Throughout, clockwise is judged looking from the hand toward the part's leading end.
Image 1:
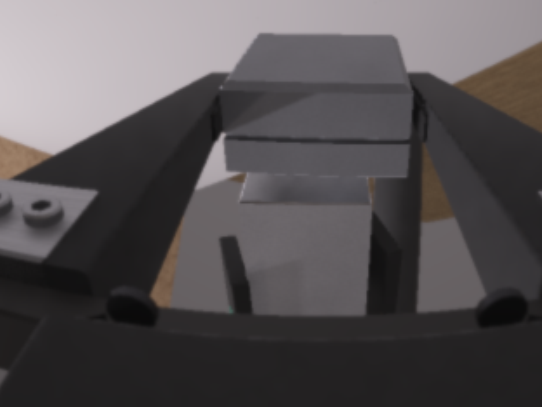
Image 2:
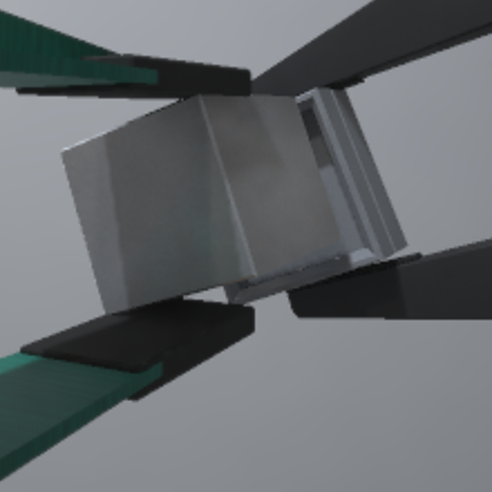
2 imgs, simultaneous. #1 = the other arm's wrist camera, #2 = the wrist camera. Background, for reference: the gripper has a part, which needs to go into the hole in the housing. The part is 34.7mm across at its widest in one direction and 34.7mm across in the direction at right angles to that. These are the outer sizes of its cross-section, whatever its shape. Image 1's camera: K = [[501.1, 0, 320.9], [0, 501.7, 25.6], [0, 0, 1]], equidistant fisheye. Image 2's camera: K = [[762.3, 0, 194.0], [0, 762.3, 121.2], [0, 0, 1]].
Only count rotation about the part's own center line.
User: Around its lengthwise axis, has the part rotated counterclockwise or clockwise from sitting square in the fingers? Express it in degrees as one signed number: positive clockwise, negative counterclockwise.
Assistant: -18
